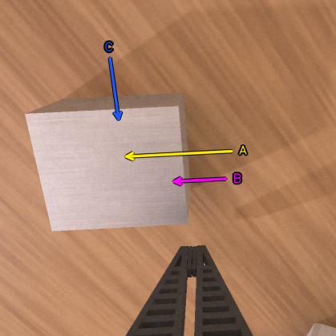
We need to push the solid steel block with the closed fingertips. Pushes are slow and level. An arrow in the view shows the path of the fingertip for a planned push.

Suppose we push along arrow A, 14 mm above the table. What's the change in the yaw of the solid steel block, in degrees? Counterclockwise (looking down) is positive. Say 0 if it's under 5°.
0
